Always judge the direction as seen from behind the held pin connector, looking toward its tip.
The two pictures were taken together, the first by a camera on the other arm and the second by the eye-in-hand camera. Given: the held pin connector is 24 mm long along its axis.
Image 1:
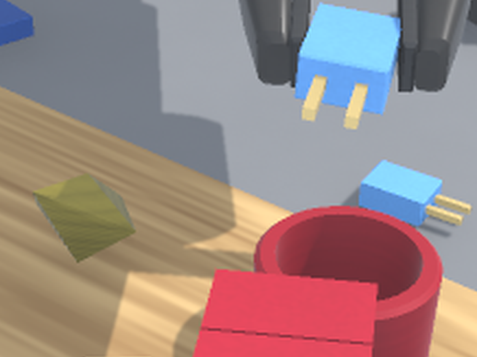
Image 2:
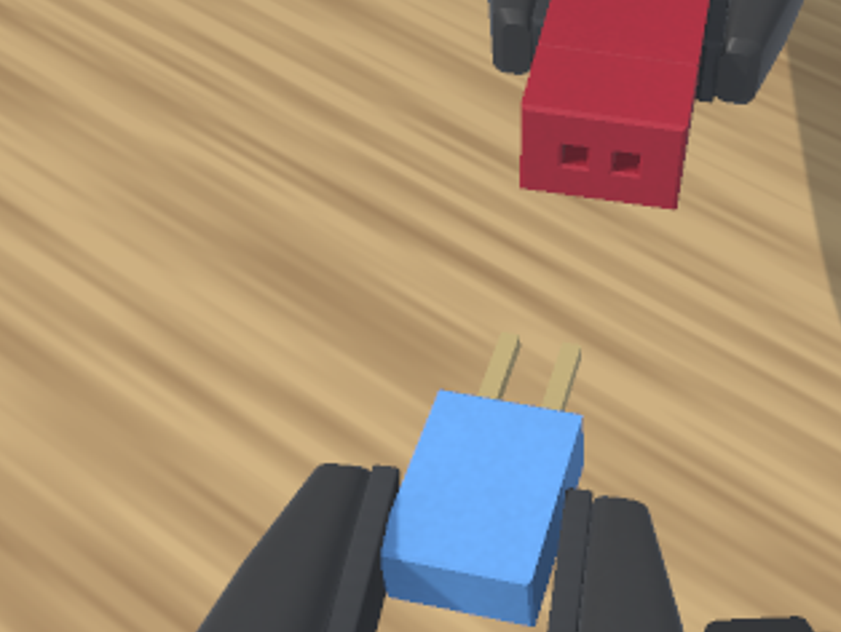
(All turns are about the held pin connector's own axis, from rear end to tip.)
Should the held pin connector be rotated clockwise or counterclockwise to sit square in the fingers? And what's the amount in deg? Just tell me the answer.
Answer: 5° clockwise
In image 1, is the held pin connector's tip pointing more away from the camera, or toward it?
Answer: Toward
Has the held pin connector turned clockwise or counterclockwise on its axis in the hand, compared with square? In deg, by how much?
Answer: 5° counterclockwise
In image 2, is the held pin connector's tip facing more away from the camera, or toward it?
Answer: Away
